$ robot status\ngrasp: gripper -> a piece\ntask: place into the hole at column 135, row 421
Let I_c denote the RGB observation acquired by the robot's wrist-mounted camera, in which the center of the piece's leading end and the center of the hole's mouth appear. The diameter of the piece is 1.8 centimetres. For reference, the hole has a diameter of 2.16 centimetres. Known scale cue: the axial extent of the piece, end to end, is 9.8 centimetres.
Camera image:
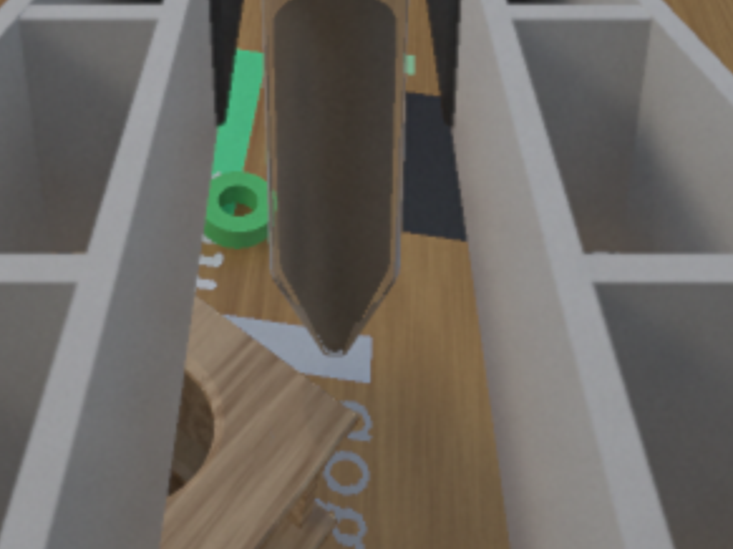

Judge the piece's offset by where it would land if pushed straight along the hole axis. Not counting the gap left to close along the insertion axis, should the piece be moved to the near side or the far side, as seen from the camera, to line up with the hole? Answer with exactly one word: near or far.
near

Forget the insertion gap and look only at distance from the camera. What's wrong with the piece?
Too far from the camera.

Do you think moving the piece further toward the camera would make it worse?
No

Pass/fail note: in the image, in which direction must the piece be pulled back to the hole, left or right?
Left

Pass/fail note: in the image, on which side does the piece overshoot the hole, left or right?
Right

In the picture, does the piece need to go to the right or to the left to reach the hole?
It needs to go to the left.

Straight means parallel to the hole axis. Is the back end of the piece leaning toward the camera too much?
No

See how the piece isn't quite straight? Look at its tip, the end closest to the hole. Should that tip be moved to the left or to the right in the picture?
Left

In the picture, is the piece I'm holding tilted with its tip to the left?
No

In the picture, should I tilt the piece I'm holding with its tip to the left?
Yes
